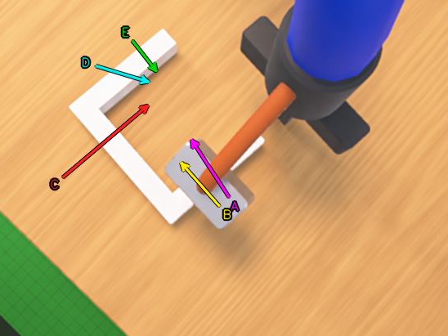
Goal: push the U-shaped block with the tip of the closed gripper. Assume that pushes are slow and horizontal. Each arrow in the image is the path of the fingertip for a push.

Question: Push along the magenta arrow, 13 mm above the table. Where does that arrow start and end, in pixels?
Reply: From (228, 196) to (191, 140)

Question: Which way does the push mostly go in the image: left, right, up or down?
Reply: up

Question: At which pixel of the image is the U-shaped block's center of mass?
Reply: (155, 136)

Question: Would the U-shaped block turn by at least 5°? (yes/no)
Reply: yes
